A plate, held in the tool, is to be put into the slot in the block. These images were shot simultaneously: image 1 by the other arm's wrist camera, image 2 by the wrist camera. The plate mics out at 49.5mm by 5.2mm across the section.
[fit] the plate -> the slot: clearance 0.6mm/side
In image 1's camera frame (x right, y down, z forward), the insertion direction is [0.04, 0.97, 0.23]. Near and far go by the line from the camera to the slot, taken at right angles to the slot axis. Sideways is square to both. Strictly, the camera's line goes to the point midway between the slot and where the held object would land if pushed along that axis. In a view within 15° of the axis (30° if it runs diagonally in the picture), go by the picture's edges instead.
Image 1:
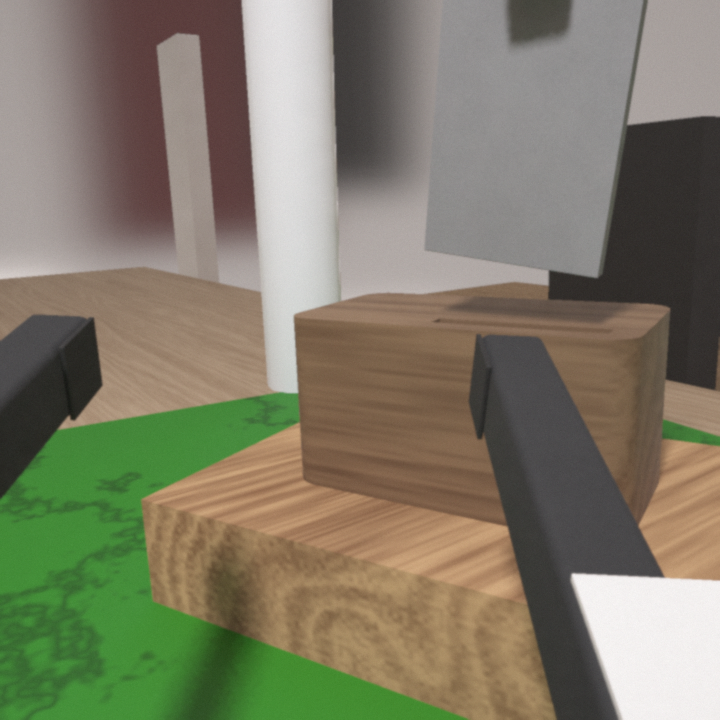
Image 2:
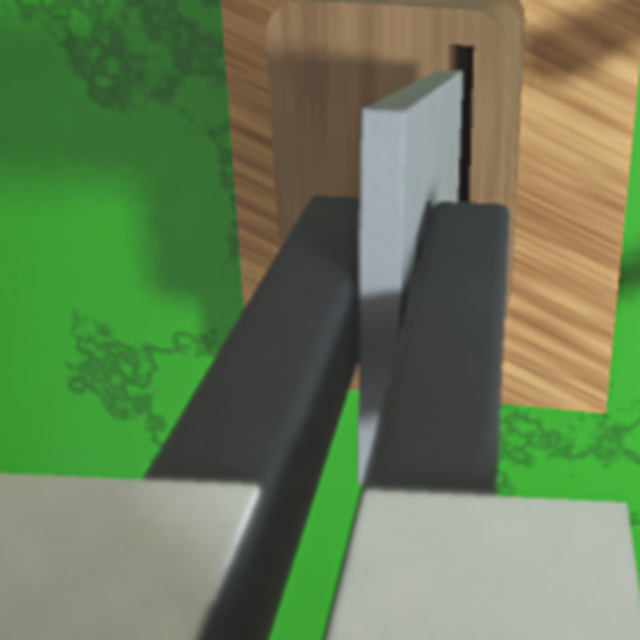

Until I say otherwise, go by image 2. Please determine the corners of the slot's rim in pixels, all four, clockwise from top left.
[448, 43], [474, 45], [468, 240], [444, 238]
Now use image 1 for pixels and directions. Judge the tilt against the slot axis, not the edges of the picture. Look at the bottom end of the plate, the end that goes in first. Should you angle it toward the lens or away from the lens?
toward
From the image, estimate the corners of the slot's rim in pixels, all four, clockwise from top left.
[430, 322], [439, 318], [614, 329], [608, 333]
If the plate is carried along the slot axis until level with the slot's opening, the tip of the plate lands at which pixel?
[508, 324]
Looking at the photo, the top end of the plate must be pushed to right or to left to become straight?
left
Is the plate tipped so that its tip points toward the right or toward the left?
Its tip points toward the left.
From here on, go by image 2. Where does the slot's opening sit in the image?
[459, 146]
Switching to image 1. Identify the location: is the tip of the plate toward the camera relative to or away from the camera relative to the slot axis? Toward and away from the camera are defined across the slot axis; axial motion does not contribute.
away
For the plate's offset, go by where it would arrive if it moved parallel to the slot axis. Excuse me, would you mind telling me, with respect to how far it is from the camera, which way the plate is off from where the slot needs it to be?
Too far from the camera
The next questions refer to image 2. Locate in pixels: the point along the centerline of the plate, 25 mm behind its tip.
[436, 197]
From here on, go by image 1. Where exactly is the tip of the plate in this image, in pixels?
[508, 261]
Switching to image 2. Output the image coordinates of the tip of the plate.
[447, 177]
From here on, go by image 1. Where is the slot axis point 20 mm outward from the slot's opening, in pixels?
[518, 253]
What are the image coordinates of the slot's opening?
[517, 325]
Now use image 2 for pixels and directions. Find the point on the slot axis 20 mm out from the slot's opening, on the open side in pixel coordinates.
[445, 168]
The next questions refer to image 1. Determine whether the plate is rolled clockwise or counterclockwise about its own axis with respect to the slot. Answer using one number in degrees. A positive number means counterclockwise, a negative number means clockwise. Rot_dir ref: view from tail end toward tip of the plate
0
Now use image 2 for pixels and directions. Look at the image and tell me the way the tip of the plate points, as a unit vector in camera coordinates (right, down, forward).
[0.02, -0.24, 0.97]
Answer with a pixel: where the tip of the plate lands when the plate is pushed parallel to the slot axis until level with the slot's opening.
[458, 156]
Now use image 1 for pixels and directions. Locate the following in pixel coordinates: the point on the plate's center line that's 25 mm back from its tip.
[519, 168]
